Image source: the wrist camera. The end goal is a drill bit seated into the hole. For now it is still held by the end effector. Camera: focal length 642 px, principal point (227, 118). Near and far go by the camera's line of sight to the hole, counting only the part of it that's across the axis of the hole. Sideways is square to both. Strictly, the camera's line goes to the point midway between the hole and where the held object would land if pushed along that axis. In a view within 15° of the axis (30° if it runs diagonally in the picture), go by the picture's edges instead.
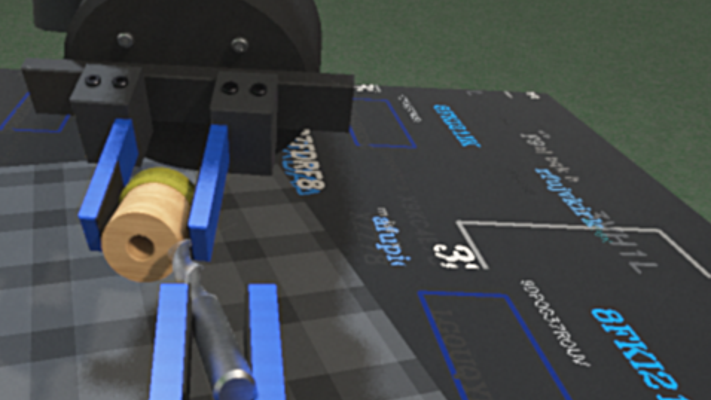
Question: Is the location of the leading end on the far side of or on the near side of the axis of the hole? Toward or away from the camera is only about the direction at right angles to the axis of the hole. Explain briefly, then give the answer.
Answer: Leading end at (179, 248), hole at (140, 248)
Gap along the axis ≈ 3.8 mm
Pushed straight in, it lands at (182, 239)
Its miss has a component of 25.3 px to the near side
Scale that way ≈ 3.58 px/mm
Offset = 25.3 / 3.58 = 7.1 mm
Answer: near side

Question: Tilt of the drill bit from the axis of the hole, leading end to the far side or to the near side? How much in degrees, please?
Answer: far side, 19°

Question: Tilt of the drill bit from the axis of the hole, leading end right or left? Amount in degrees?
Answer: left, 14°

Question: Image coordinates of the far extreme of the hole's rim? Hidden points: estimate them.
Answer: (135, 258)

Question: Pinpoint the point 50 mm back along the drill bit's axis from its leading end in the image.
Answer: (221, 355)

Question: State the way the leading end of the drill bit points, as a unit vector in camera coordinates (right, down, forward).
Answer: [-0.20, -0.14, 0.97]

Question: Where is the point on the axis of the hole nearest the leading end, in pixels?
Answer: (136, 256)
